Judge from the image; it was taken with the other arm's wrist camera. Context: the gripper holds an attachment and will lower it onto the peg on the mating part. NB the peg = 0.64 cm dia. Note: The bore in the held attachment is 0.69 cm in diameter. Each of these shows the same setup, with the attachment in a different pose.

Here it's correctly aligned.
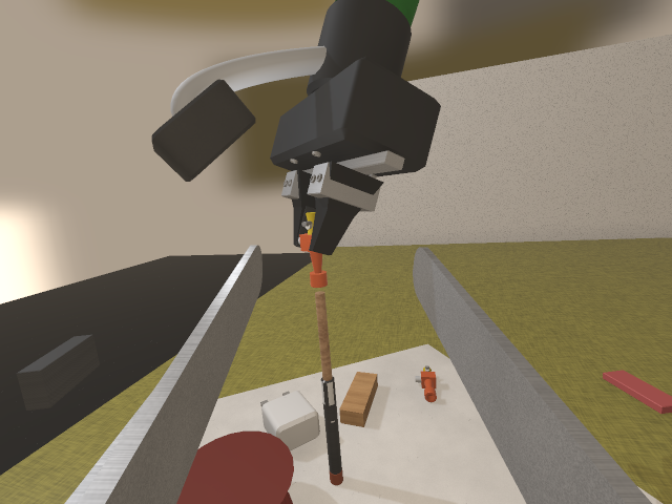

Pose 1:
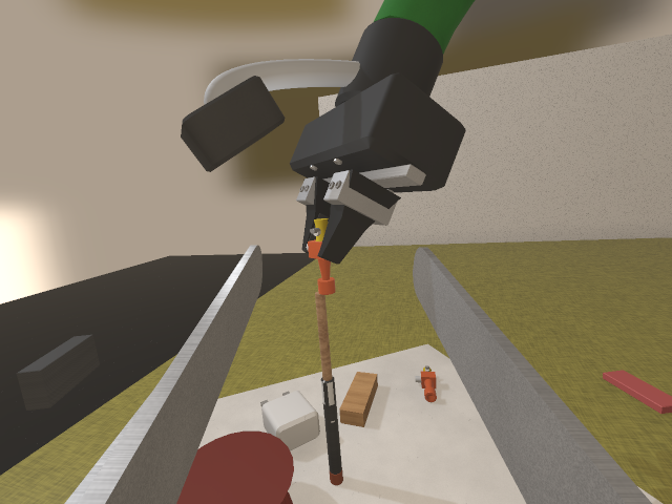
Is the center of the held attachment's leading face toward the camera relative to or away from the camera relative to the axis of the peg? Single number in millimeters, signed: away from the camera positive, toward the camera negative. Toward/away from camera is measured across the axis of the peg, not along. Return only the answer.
-2.2
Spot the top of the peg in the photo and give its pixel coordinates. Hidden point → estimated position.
(319, 292)

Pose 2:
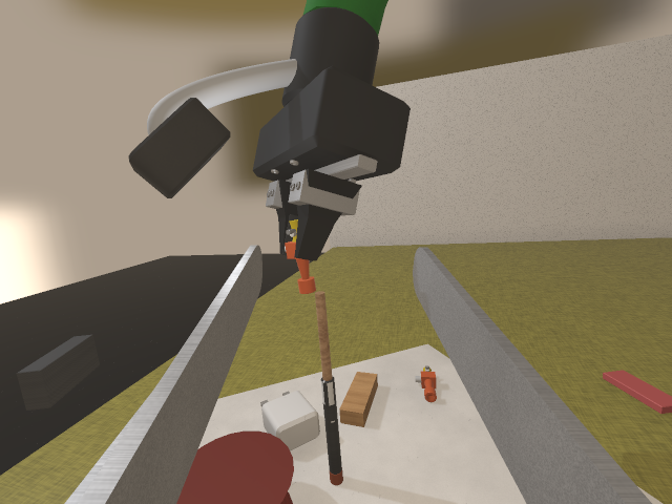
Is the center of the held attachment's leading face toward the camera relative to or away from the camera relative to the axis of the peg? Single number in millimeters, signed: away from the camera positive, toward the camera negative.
+2.0
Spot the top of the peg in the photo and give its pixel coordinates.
(319, 292)

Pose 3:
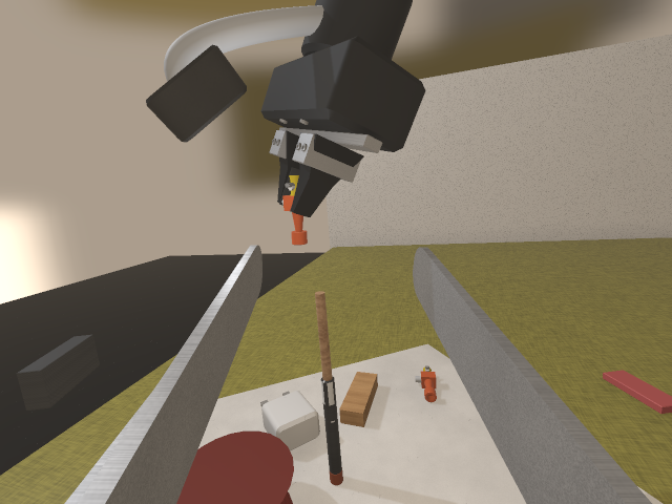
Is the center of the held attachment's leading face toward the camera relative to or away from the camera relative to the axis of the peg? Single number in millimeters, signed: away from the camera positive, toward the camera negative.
+24.1
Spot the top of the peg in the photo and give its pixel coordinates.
(319, 292)

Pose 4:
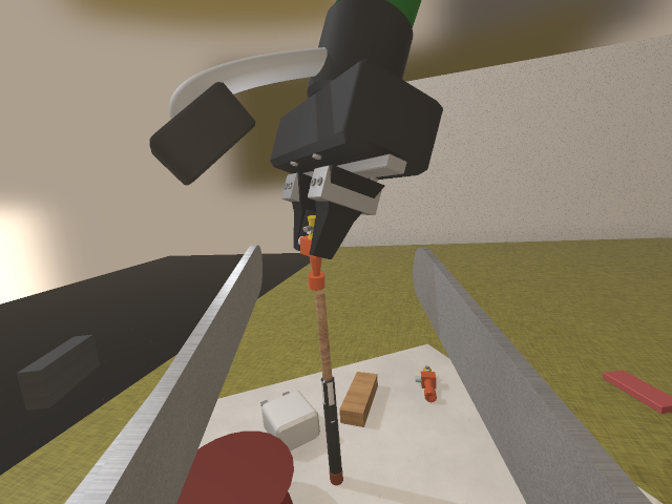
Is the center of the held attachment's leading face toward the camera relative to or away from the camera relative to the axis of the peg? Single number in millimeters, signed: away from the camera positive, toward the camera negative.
+2.0
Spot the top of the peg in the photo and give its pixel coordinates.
(319, 292)

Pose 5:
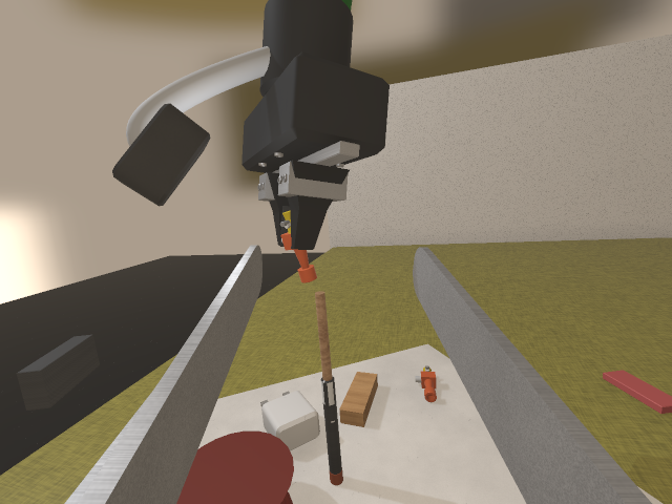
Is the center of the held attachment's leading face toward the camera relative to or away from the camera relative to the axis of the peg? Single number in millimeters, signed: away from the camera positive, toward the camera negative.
+6.5
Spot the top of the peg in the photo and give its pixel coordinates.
(319, 292)

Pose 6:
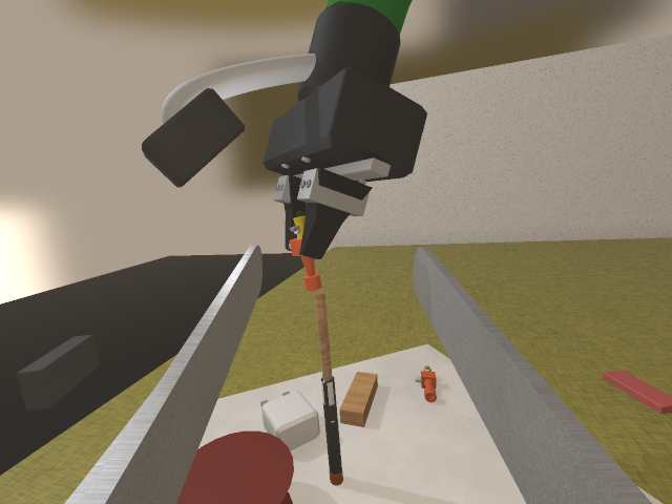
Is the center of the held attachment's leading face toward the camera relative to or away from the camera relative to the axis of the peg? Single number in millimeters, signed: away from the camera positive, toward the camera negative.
+1.8
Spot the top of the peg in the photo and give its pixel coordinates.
(319, 292)

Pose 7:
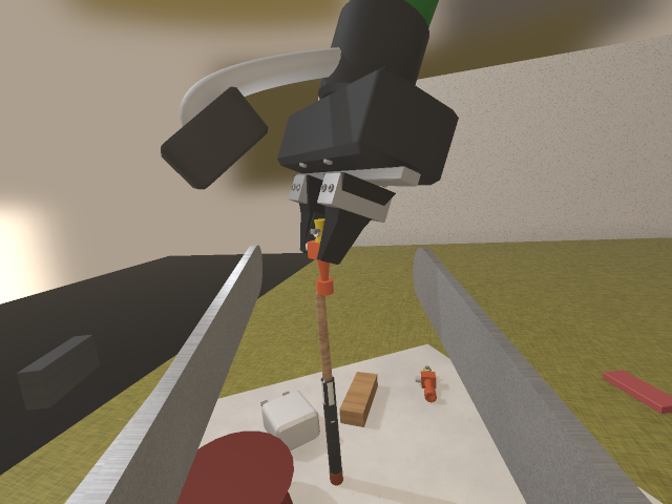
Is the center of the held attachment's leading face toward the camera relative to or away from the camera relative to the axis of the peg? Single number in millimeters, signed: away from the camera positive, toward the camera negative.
-2.3
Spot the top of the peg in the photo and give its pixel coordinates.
(319, 292)
